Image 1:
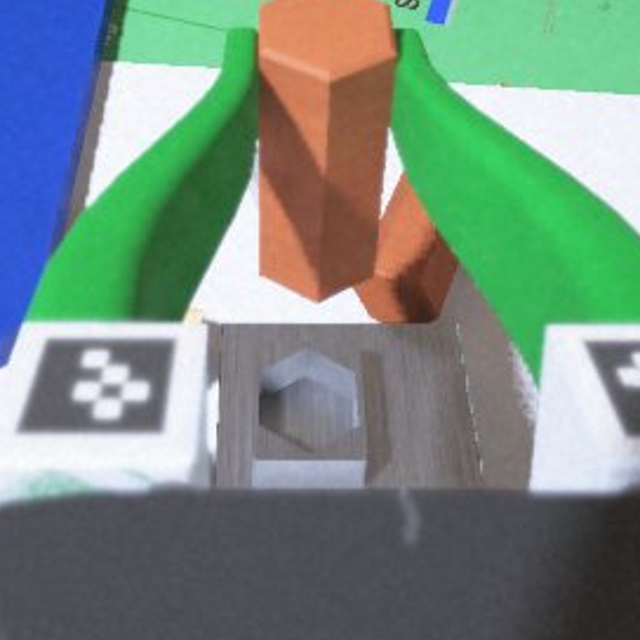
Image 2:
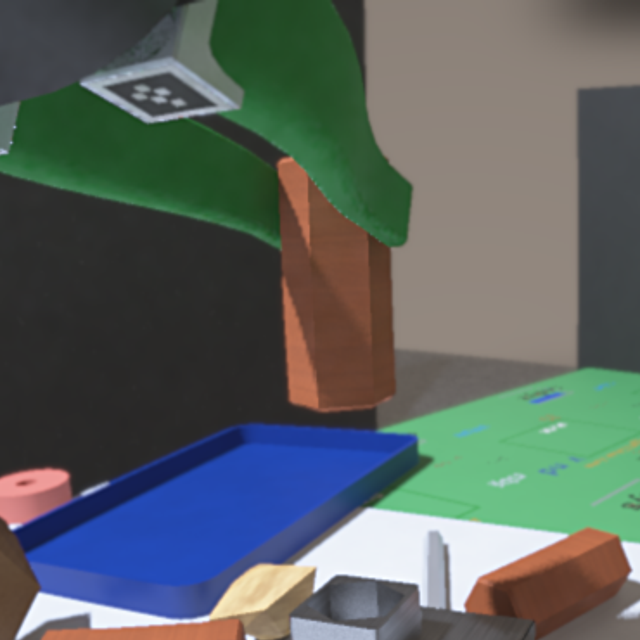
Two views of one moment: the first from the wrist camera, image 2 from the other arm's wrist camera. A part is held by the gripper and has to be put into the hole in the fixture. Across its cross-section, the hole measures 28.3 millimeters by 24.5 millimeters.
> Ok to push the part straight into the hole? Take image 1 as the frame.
Yes. It's lined up and straight, so slide it straight in.

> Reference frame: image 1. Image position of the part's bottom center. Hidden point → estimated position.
(315, 252)

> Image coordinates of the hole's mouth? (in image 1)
(308, 398)

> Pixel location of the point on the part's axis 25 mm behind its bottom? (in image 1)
(319, 172)

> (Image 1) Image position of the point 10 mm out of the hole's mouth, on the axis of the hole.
(309, 375)

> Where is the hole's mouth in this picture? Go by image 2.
(355, 599)

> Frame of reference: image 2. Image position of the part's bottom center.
(343, 401)

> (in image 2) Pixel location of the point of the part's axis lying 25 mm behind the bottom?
(338, 306)

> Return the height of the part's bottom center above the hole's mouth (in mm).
57.1

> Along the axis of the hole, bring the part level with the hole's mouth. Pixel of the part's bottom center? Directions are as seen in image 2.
(356, 599)

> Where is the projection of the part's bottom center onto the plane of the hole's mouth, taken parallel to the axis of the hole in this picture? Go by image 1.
(308, 398)

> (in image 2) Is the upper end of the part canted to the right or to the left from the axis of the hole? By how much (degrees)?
0°
